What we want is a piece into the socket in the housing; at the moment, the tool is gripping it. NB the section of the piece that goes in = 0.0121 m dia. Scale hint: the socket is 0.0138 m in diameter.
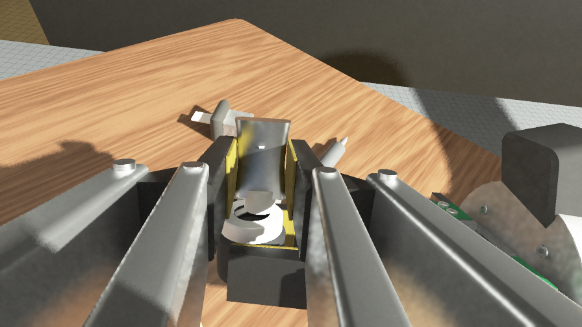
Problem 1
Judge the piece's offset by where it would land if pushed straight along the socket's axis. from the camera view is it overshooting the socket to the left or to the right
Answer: to the right

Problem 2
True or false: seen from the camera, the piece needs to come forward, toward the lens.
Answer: False

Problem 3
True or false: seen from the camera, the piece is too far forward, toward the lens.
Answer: True

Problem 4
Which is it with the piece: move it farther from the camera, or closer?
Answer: Move it farther from the camera, 2.6 mm.
